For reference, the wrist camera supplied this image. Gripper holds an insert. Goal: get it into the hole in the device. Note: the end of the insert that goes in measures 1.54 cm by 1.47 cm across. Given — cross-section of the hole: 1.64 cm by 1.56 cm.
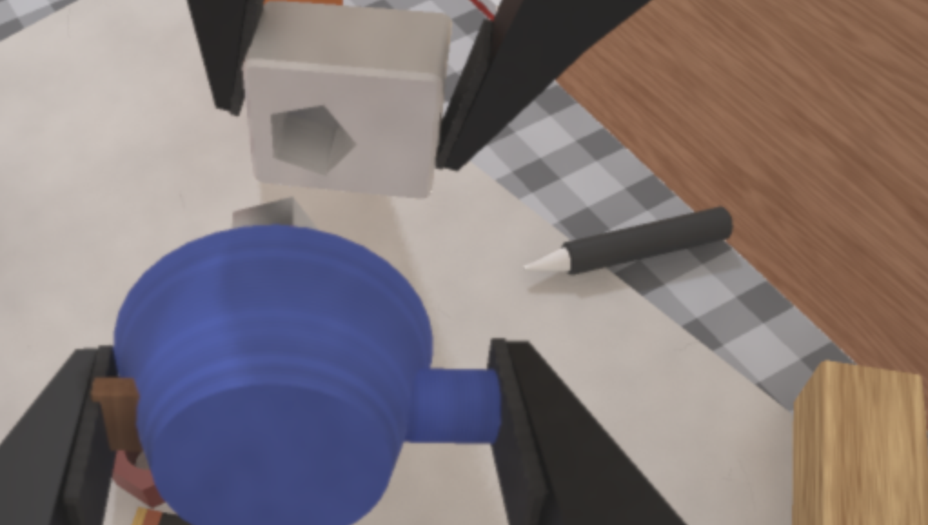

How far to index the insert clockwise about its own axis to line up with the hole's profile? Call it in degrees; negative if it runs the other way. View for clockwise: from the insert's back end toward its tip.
-3
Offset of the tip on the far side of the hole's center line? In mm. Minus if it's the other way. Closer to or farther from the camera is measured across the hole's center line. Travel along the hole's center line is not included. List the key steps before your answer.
Tip at (275, 237), hole at (309, 140)
Gap along the axis ≈ 31.3 mm
Pushed straight in, it lands at (311, 108)
Its miss has a component of 31.4 px towards the camera
Scale that way ≈ 4.38 px/mm
Offset = 31.4 / 4.38 = 7.2 mm
=> -7.2
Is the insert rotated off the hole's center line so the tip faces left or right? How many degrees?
left, 8°
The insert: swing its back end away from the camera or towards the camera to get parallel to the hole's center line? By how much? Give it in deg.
away, 15°
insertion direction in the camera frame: [0.19, -0.79, 0.58]
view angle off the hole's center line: 42°
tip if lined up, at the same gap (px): (275, 268)
